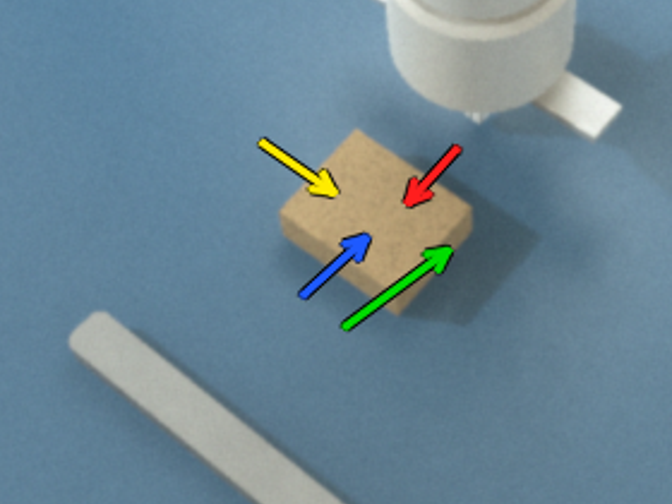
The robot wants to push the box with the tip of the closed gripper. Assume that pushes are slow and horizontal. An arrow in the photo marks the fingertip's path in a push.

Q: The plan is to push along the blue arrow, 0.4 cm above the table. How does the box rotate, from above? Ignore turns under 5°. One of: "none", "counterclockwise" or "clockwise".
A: none
